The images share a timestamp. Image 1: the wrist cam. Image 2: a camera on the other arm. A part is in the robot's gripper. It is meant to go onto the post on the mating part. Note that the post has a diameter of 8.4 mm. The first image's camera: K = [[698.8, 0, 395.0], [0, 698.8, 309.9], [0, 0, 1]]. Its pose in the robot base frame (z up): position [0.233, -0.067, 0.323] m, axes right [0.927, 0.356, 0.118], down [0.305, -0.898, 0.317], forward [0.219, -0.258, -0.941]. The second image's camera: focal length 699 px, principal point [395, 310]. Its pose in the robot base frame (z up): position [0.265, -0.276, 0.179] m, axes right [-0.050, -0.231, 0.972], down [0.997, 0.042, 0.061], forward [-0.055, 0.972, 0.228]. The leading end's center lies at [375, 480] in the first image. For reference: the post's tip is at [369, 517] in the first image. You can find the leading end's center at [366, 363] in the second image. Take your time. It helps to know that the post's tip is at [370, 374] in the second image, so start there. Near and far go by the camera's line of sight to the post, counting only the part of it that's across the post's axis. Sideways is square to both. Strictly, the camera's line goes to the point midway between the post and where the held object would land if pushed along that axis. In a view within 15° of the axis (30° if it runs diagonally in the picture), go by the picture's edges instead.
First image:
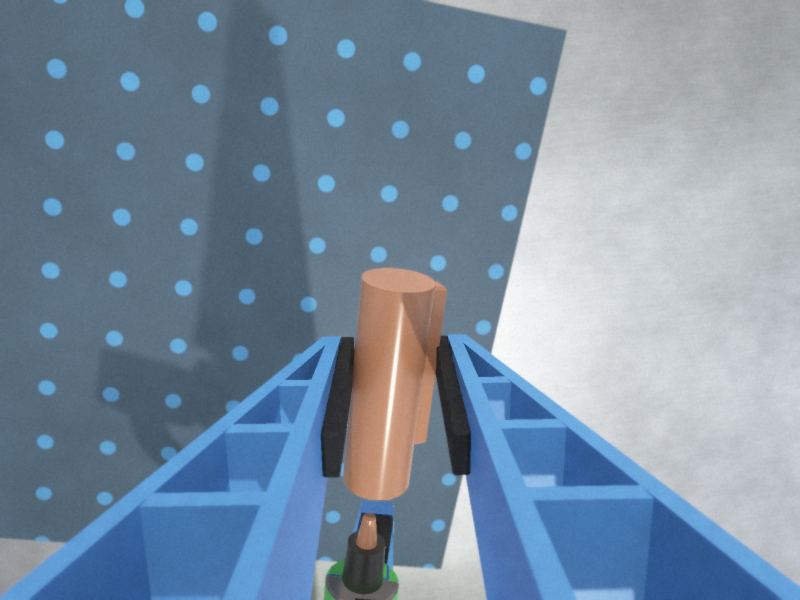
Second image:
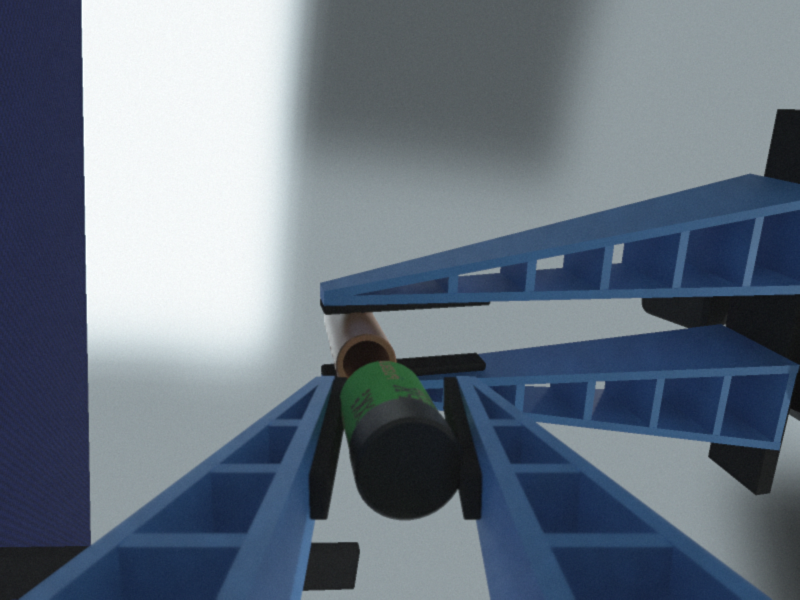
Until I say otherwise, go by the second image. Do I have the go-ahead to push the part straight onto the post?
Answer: Yes. It's lined up and straight, so push it straight on.
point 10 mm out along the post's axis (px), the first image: [374, 473]
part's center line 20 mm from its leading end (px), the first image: [386, 387]
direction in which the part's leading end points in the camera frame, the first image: [-0.11, 0.93, 0.35]
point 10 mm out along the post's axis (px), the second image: [364, 359]
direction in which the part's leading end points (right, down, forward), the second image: [0.16, 0.22, -0.96]
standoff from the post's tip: 8.5 mm
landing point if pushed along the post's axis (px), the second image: [371, 376]
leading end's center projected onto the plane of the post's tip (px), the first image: [371, 517]
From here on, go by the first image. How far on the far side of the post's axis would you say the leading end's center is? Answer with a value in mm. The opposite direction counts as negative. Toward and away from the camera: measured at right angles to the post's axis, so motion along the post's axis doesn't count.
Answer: -0.2
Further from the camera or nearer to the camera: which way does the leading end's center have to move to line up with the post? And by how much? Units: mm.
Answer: further, 0.2 mm
